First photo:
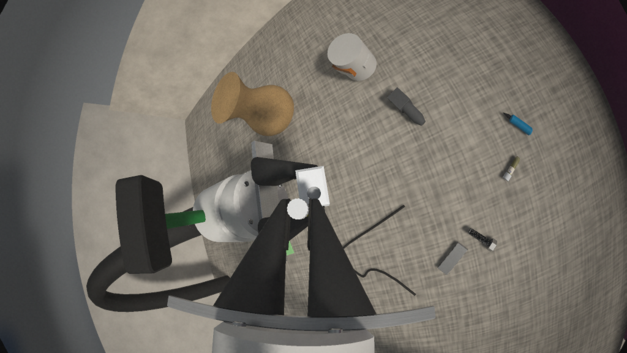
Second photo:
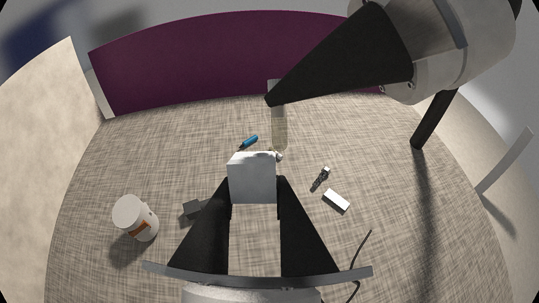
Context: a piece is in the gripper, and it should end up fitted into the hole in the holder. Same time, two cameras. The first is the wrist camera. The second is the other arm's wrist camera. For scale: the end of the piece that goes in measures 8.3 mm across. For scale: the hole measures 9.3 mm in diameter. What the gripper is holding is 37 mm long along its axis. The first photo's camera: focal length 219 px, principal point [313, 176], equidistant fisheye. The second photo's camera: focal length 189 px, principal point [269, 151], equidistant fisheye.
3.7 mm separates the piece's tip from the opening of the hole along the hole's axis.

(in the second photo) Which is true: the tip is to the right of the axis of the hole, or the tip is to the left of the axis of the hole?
Right
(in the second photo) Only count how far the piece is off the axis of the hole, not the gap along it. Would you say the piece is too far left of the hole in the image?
No
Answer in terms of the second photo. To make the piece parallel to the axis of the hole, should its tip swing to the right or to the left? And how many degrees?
0°
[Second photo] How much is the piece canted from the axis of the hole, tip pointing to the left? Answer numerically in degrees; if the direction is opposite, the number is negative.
0
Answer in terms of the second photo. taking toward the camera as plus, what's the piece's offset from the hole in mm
+8 mm
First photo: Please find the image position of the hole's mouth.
[313, 193]
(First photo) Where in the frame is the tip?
[304, 211]
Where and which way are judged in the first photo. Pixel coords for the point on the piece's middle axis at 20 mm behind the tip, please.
[301, 210]
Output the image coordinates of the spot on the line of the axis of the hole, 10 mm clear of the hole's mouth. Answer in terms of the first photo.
[313, 191]
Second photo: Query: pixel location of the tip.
[280, 151]
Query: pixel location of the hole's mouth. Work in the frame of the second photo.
[260, 154]
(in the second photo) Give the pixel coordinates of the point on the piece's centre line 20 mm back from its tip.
[278, 113]
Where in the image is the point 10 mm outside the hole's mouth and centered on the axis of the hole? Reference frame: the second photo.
[259, 137]
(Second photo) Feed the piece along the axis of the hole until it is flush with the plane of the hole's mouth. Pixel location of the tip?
[280, 157]
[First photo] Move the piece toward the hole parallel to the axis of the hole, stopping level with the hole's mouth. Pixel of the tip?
[305, 211]
